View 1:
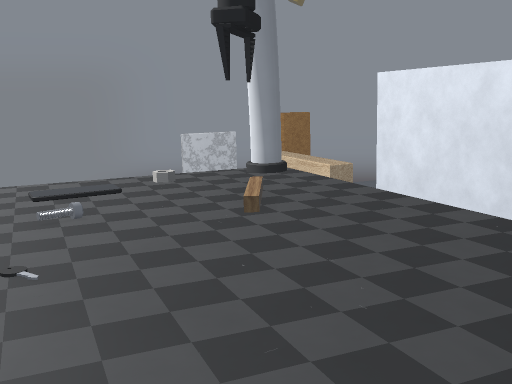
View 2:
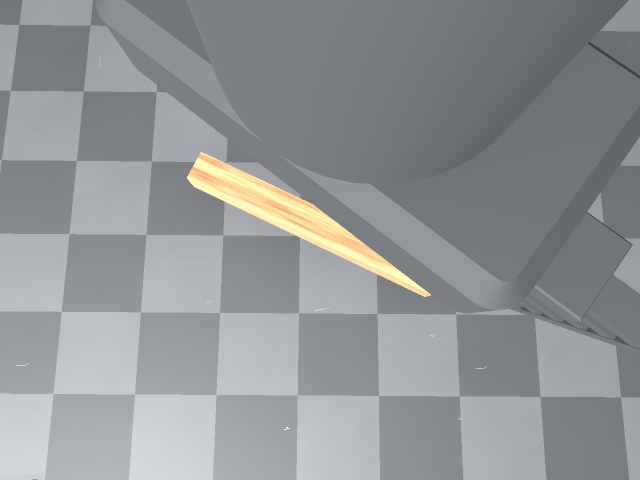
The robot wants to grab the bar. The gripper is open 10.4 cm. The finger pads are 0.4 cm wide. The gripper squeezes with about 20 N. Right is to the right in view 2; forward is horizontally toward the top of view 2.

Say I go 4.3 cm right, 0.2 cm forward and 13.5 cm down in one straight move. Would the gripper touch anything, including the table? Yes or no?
No
